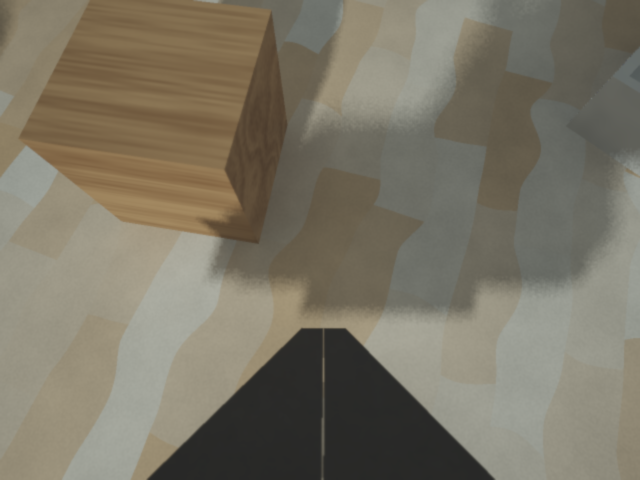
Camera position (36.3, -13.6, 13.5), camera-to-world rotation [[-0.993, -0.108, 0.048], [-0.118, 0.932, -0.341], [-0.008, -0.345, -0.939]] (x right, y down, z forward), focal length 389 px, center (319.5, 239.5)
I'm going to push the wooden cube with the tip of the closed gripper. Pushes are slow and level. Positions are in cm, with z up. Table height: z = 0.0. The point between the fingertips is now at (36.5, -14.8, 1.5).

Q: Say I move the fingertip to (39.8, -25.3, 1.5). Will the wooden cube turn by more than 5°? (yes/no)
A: yes

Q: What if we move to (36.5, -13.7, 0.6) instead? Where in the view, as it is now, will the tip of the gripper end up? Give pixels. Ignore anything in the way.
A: (319, 377)

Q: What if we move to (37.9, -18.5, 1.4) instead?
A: (292, 222)
